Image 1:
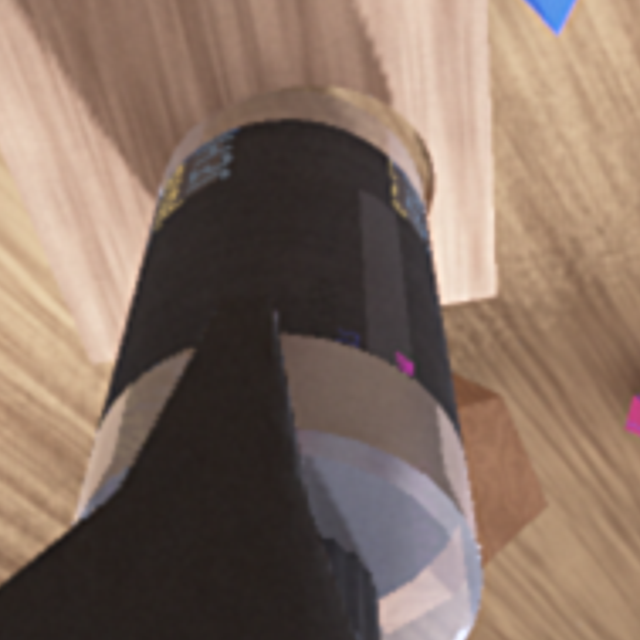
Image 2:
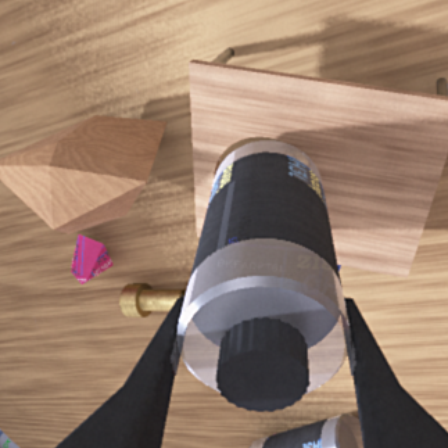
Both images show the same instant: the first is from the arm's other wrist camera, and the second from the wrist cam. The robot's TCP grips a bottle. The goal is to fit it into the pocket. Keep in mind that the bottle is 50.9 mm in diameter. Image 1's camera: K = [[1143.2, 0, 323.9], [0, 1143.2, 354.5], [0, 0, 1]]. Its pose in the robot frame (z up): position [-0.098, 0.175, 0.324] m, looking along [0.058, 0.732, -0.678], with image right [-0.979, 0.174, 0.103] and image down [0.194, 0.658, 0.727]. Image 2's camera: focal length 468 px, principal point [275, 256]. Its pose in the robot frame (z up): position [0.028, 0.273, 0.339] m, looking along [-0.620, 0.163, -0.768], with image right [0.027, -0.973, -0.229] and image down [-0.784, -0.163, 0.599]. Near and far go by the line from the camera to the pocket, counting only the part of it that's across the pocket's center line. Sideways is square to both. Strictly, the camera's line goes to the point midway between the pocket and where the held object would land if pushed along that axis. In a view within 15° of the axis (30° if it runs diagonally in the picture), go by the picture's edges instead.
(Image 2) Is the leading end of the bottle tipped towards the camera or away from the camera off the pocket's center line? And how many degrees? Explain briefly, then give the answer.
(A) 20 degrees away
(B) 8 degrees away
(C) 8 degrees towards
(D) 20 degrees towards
Leading end at [268, 191]
50 mm back along its center line: [266, 250]
If it were straight, that would be at [237, 254]
The difference has a component of 14.1 px towards the camera
At about 1.98 px/mm, that's 14.1 / 1.98 = 7.1 mm
Its back end leans asin(7.1 / 50) = 8° that way, so its leading end points away from the camera
Answer: B

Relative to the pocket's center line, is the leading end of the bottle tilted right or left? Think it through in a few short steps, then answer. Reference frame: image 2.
Leading end at [268, 191]
50 mm back along its center line: [266, 250]
If it were straight, that would be at [237, 254]
The difference has a component of 24.4 px right
At about 2.61 px/mm, that's 24.4 / 2.61 = 9.3 mm
Its back end leans asin(9.3 / 50) = 11° that way, so its leading end points left
Answer: Left

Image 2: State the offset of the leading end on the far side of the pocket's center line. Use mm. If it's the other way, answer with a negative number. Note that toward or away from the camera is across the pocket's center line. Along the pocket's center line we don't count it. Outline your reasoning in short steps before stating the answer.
Image 2: leading end at [268, 191], pocket at [265, 188]
Image 1: leading end at [292, 211], pocket at [304, 198]
Let g be the gap along the axis, d the offset away from image 2's camera, and s the offset to the right in image 2
s ≈ 1.7 mm
In image 2 it looks 0.7 mm out along the axis: 0.54 g + 0.84 d - 0.01 s = 0.7
In image 1 it looks -2.7 mm across the axis (right is positive): 0.95 d + 0.3 s = -2.7
Solving: g = 6.6 mm, d = -3.4 mm
Answer: -3.4
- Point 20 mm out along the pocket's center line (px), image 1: [314, 265]
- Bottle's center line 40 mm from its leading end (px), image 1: [286, 324]
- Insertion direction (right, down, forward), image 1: [-0.10, -0.73, 0.68]
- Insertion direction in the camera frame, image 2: [0.23, -0.60, 0.77]
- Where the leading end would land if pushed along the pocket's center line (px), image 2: [271, 184]
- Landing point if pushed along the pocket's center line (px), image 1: [289, 189]
